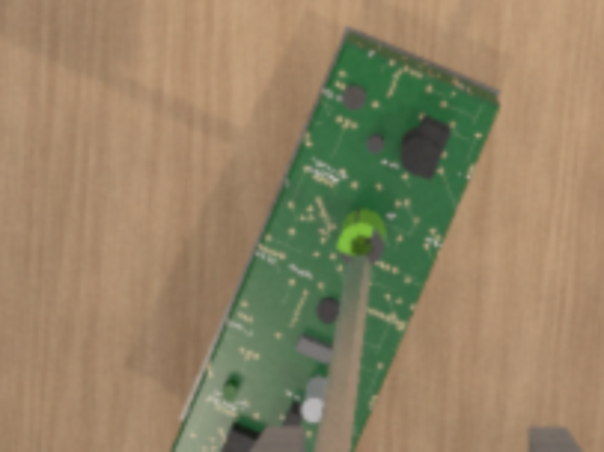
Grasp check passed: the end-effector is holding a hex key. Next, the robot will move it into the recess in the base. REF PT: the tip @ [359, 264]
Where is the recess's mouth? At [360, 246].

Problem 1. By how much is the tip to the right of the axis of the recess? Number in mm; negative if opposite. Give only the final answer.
0.2
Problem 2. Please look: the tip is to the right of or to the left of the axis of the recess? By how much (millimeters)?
right, 0.2 mm
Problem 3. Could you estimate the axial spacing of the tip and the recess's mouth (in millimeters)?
8.4 mm
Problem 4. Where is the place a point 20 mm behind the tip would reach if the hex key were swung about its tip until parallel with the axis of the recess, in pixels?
[349, 329]
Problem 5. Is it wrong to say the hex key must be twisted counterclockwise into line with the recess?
Yes
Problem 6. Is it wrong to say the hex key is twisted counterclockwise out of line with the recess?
No
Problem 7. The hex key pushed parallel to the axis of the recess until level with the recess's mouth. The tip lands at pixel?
[362, 242]
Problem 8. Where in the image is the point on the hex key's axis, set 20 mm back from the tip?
[349, 329]
